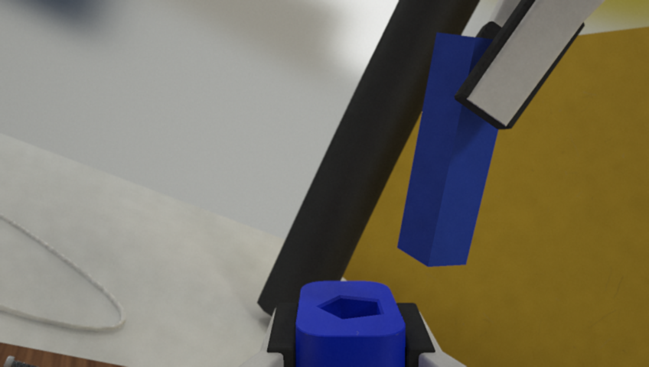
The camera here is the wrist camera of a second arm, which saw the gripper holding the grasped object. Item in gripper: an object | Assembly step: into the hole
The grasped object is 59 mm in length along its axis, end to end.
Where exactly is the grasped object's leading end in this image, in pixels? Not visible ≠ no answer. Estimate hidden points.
(432, 251)
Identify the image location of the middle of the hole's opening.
(352, 306)
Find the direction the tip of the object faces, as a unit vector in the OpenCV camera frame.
[-0.12, 0.94, 0.32]
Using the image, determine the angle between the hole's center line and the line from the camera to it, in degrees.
70°
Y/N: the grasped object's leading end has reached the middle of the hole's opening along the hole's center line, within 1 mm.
no
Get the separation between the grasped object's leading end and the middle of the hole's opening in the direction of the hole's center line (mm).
19 mm
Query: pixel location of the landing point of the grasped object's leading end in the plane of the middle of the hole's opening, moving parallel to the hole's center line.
(430, 316)
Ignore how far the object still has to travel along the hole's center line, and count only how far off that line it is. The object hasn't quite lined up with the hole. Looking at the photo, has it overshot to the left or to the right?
It has overshot to the right.
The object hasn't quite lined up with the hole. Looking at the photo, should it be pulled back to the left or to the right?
It should be pulled back to the left.
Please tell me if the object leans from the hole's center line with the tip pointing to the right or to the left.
left
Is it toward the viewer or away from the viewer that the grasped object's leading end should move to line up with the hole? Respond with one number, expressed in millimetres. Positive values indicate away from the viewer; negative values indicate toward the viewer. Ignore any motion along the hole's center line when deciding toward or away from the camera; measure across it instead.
6
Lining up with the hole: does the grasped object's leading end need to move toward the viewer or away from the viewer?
away
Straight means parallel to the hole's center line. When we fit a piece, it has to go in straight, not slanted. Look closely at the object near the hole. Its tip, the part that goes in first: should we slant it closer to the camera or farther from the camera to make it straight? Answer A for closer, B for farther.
A
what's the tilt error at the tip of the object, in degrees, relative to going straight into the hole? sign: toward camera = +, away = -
-13°
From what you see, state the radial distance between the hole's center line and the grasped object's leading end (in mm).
24 mm
